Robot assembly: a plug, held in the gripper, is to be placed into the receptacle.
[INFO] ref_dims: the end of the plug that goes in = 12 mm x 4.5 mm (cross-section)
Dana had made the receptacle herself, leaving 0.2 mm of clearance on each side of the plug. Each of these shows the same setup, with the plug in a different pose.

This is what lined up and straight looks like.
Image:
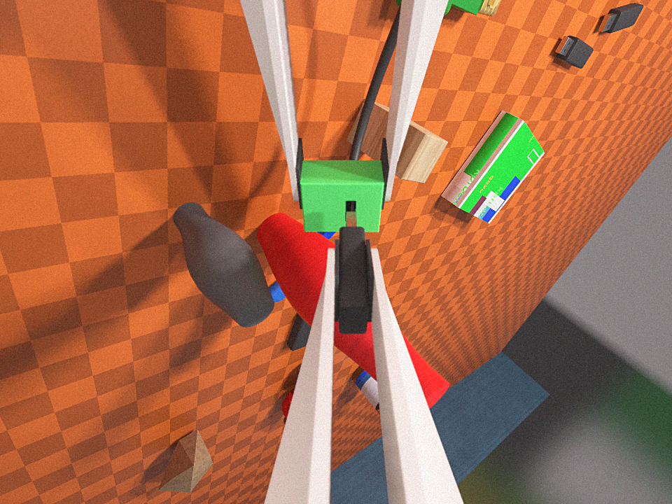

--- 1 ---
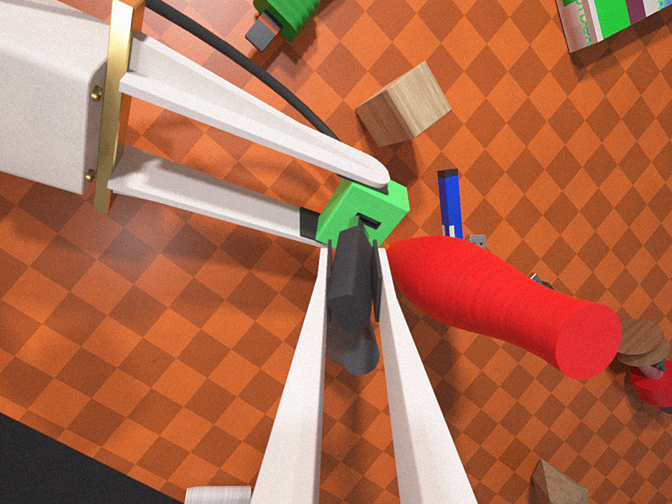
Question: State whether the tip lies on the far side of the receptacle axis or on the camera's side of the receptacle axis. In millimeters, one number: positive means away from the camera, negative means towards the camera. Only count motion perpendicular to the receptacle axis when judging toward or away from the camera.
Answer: 1.9
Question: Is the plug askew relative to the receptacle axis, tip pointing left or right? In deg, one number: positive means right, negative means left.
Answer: 4
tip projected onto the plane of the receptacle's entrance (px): (359, 224)
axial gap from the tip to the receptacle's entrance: 1.9 mm

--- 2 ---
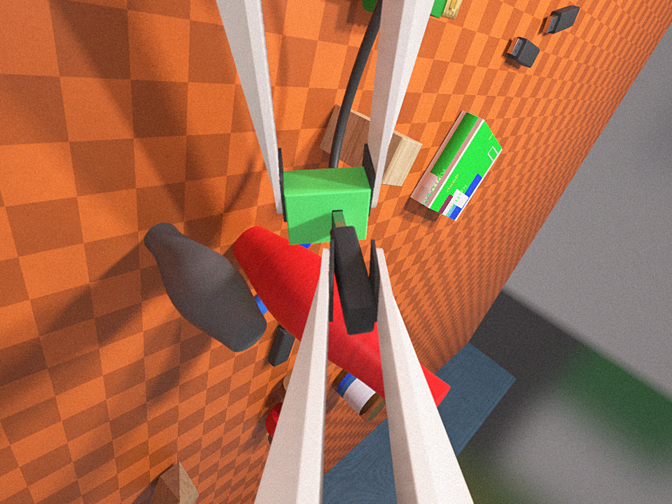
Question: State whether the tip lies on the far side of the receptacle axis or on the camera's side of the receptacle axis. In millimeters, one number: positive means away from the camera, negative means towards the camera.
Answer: 0.0
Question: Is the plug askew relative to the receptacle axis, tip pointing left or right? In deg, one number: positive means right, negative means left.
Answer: -2
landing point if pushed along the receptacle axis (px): (337, 220)
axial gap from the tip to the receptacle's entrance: 0.5 mm

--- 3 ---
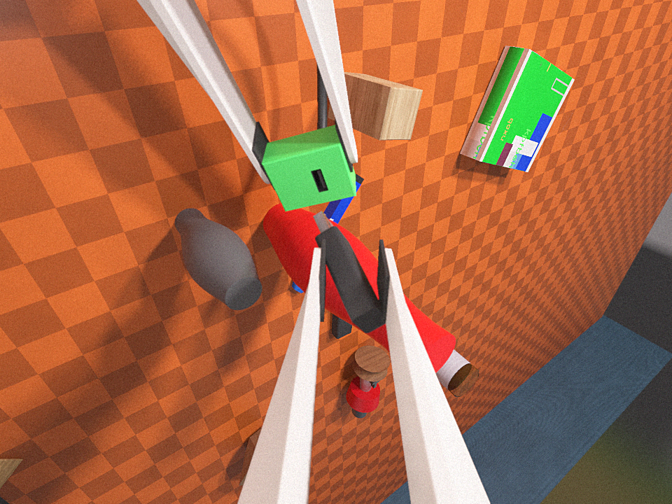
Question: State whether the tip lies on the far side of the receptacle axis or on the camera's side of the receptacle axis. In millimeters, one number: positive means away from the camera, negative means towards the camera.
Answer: 7.2
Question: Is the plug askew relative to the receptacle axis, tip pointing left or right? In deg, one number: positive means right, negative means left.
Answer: -21
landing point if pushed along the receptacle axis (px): (324, 194)
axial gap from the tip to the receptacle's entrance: 18.9 mm

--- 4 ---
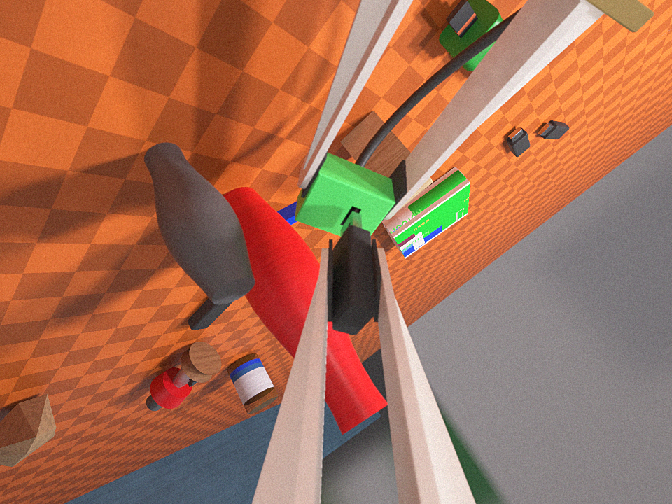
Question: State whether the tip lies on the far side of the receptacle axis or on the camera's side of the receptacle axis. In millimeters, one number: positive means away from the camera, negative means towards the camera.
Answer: 0.0
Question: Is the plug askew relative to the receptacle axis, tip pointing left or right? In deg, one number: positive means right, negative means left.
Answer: 0
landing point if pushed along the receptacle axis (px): (350, 217)
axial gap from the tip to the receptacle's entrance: 3.3 mm

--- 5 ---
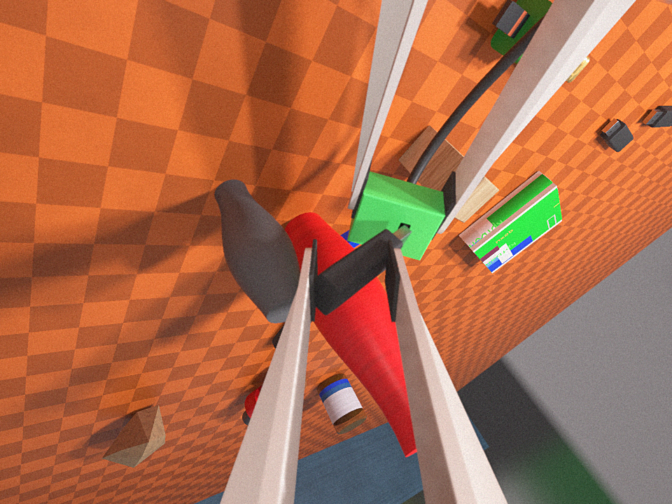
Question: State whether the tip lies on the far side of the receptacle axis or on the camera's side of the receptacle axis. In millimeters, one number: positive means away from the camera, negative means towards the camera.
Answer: -1.5
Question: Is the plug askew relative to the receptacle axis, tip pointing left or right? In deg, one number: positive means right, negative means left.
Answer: 31
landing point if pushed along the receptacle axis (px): (402, 231)
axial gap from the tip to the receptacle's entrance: 3.9 mm

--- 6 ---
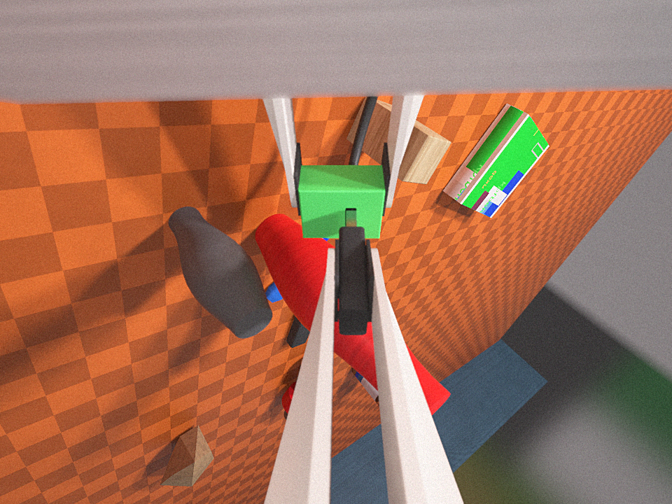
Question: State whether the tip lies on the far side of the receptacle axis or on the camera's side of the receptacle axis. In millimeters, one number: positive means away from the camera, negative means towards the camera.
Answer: 0.1
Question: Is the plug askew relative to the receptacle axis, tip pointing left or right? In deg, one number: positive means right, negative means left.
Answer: 0
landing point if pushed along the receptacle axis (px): (350, 218)
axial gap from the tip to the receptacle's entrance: 1.2 mm

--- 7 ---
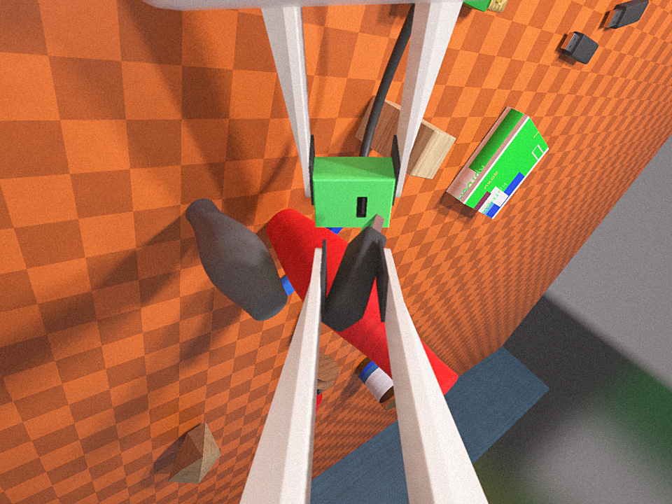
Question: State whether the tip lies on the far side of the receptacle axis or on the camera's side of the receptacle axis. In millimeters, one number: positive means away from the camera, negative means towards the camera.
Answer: -0.3
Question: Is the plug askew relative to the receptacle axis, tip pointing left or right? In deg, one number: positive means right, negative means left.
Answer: 16
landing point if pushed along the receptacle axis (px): (371, 206)
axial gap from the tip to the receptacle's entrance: 11.9 mm
